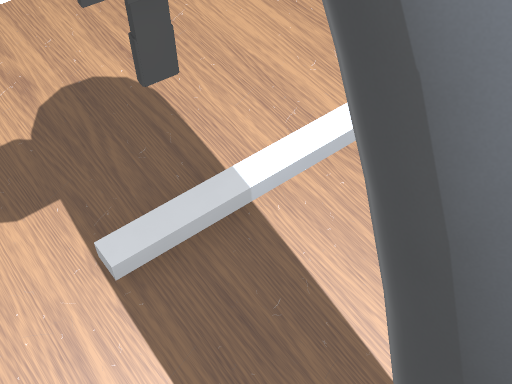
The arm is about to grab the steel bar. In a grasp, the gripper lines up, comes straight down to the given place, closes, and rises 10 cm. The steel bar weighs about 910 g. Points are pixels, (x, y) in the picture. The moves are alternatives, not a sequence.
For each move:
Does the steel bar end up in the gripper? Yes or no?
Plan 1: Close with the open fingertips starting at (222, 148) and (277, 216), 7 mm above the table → Yes
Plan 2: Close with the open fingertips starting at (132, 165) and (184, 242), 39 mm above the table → No
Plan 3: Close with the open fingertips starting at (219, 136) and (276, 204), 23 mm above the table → No
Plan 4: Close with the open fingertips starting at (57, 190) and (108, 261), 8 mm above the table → No
